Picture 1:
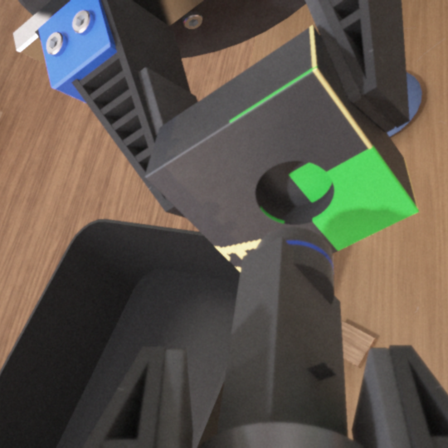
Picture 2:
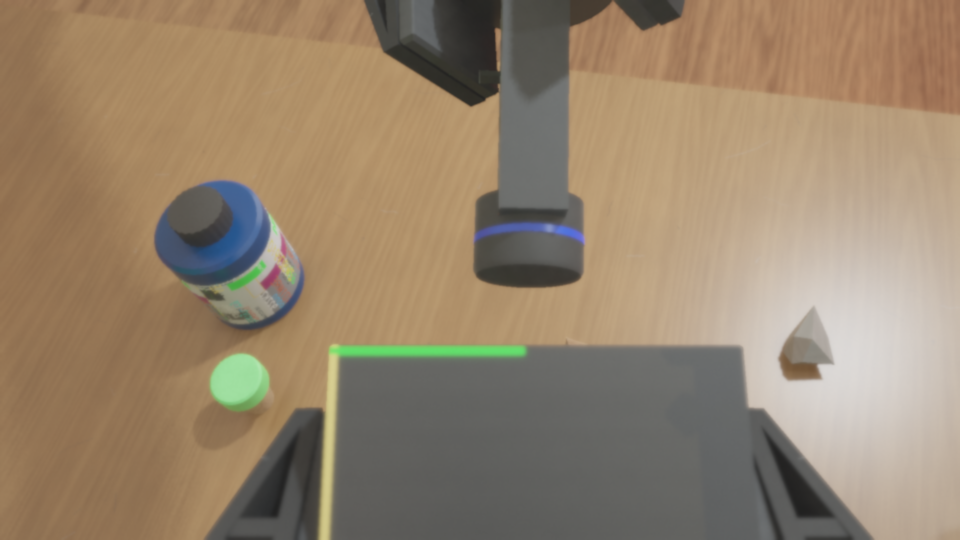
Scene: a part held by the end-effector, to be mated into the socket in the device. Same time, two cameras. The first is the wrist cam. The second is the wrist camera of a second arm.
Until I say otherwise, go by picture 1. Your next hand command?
Shift the part 3.9 mm nearer to the camera. Then guide it straight in.
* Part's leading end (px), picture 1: (293, 255)
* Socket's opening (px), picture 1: (294, 194)
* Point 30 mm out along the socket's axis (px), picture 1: (297, 332)
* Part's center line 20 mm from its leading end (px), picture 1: (289, 356)
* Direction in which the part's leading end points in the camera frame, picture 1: [0.08, -0.64, 0.77]
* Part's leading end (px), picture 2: (528, 276)
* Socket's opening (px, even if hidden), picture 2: (507, 370)
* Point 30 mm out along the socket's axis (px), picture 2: (505, 106)
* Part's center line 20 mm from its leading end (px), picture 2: (530, 111)
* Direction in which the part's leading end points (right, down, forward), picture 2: [-0.03, 0.97, -0.24]
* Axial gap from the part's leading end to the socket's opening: 10.8 mm
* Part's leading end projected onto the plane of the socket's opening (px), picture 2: (529, 374)
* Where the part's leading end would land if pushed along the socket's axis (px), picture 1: (292, 212)

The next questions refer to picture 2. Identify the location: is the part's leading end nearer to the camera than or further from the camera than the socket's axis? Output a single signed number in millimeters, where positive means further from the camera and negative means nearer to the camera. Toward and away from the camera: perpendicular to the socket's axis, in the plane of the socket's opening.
3.2

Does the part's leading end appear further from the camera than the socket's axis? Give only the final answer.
Yes
